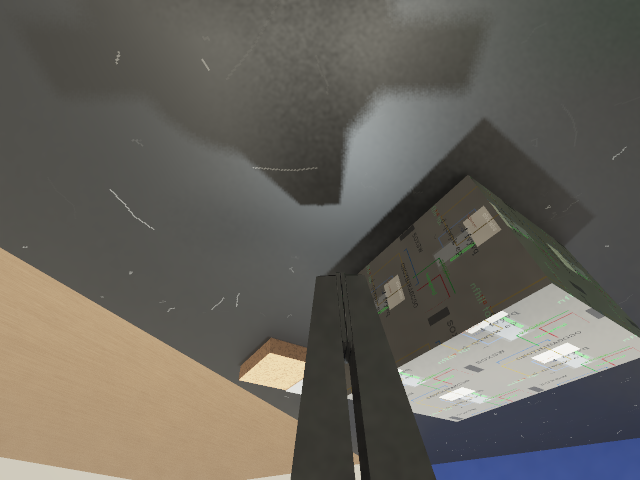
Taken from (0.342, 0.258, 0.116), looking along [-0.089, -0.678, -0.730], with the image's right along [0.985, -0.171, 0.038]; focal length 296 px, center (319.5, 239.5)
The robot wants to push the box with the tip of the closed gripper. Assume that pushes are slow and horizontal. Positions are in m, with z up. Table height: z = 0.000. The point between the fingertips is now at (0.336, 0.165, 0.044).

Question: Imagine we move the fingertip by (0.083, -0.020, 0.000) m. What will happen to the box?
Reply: It slides, and turns clockwise by about 35° (seen from above).
